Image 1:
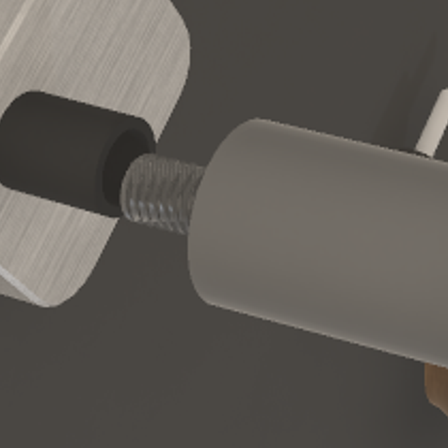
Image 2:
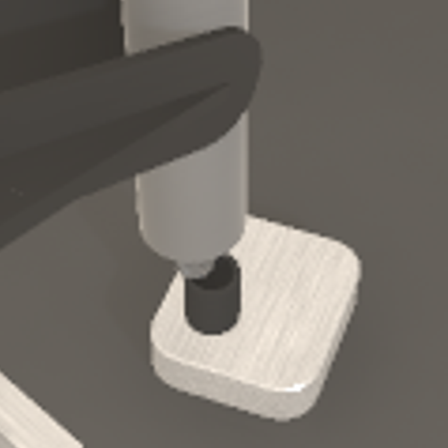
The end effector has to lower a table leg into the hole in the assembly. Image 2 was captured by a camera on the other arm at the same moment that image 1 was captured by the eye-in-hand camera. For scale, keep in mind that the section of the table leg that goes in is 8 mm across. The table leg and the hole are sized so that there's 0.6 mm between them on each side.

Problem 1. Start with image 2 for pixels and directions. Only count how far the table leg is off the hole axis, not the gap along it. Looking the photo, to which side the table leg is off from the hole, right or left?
Left

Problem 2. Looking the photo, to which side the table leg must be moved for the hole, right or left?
Right

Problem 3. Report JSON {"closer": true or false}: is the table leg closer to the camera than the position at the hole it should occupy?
{"closer": true}

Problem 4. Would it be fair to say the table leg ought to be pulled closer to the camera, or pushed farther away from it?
pushed

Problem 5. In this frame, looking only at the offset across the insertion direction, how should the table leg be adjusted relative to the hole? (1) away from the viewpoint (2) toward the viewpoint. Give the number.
1
